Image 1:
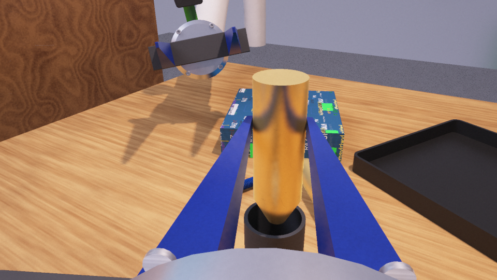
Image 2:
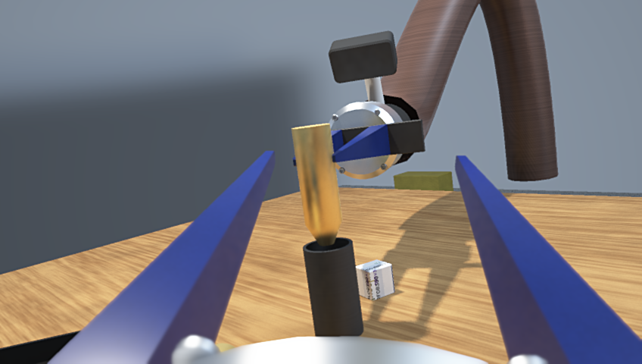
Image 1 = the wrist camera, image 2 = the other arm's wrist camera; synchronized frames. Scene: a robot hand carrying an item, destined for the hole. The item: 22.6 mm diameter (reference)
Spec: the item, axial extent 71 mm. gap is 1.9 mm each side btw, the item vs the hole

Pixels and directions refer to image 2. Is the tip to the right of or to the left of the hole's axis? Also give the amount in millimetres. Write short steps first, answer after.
Tip at [326, 243], hole at [327, 244]
Gap along the axis ≈ 0.2 mm
Pushed straight in, it lands at [326, 244]
Its miss has a component of 0.8 px left
Scale that way ≈ 1.67 px/mm
Offset = 0.8 / 1.67 = 0.5 mm
Answer: Left, 0.5 mm
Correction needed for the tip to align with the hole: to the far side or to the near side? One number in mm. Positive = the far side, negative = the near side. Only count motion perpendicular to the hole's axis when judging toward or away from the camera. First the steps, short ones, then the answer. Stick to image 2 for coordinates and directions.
Image 2: tip at [326, 243], hole at [327, 244]
Image 1: tip at [276, 218], hole at [274, 216]
Let g be the gap along the axis, d the offset away from image 2's camera, and s the offset to the right in image 2
s ≈ -0.5 mm
In image 2 it looks 0.6 mm out along the axis: 0.96 g + 0.27 d = 0.6
In image 1 it looks -0.7 mm out along the axis: 0.78 g - 0.59 d - 0.22 s = -0.7
Solving: g = 0.2 mm, d = 1.6 mm
Answer: -1.6
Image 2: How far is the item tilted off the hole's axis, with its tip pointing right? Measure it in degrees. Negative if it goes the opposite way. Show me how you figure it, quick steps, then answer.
Tip at [326, 243]
50 mm back along its center line: [315, 161]
If it were straight, that would be at [315, 161]
The difference has a component of 0.1 px left
At about 1.71 px/mm, that's 0.1 / 1.71 = 0.1 mm
Its top leans asin(0.1 / 50) = 0° that way
Answer: 0
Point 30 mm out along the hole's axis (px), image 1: [275, 163]
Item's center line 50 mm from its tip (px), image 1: [279, 124]
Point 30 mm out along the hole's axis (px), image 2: [320, 195]
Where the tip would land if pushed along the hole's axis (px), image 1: [276, 218]
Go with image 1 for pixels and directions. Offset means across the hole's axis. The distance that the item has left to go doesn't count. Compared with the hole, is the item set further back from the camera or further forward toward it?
Further forward
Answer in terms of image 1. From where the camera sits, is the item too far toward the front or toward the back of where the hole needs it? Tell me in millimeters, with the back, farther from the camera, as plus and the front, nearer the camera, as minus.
-1.3 mm
